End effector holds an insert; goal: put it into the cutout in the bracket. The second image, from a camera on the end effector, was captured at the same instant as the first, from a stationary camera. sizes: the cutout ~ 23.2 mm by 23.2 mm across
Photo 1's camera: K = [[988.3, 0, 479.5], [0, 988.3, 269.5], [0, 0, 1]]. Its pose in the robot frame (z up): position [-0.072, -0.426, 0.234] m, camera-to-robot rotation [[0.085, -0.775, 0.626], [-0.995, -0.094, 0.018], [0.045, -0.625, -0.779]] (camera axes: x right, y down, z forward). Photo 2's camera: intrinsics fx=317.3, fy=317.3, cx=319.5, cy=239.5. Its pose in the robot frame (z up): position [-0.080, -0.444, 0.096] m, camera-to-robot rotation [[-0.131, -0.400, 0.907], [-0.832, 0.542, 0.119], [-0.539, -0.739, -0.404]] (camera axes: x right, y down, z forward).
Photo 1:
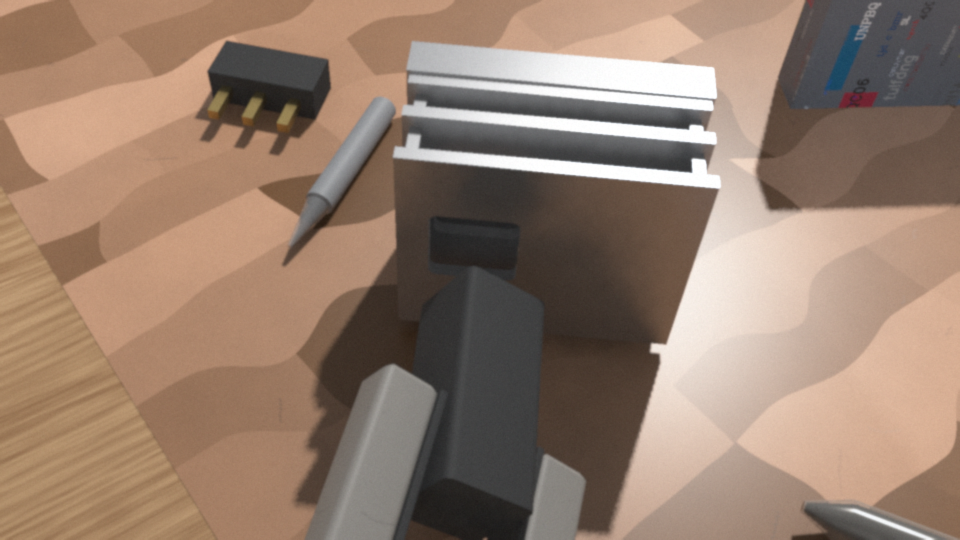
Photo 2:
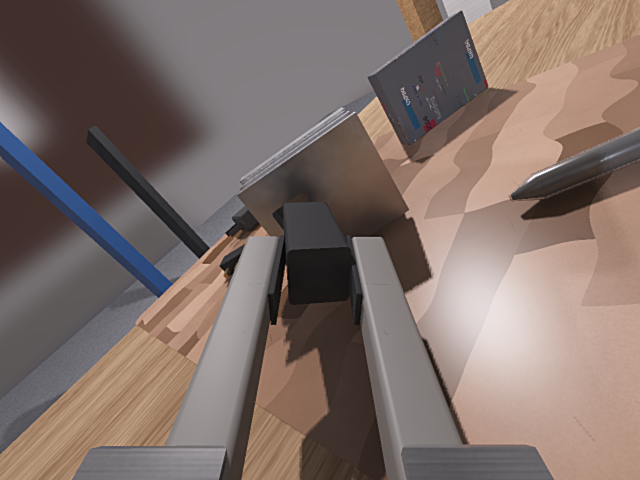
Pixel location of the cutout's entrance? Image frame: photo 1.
(473, 249)
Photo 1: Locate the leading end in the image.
(482, 305)
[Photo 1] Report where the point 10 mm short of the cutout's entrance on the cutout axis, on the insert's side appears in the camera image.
(469, 279)
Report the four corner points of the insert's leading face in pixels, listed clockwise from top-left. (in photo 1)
(418, 307), (471, 263), (547, 303), (492, 343)
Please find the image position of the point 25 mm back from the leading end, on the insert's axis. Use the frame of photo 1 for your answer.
(473, 393)
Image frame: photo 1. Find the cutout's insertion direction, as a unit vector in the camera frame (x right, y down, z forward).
[0.08, -0.77, 0.63]
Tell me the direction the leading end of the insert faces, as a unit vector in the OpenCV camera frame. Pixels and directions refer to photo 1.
[0.08, -0.77, 0.63]
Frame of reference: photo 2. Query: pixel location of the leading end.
(305, 223)
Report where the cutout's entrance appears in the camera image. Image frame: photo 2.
(299, 218)
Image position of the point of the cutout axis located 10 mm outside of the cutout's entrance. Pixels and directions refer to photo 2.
(300, 224)
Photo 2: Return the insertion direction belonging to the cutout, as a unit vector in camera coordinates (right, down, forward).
[-0.13, -0.40, 0.91]
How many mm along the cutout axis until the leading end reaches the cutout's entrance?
19.3 mm
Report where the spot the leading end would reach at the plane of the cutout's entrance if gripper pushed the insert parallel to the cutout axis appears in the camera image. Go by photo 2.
(302, 211)
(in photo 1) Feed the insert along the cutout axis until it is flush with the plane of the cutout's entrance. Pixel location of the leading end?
(488, 245)
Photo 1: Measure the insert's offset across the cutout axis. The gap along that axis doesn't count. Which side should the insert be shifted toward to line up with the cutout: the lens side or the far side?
the far side
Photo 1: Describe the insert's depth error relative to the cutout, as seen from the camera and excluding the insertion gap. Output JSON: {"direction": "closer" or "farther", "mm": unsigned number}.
{"direction": "closer", "mm": 2.3}
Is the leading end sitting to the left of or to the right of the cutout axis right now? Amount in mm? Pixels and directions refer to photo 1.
3.9 mm right
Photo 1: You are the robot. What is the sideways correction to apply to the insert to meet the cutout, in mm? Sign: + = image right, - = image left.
-3.9 mm
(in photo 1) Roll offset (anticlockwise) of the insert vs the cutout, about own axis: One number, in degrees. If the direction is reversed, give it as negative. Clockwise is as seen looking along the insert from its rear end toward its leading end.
-33
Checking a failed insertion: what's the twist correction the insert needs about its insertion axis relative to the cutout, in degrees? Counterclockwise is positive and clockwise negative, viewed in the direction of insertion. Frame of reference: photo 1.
33°
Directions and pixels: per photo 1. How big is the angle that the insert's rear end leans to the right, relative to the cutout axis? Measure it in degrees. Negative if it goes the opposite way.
0
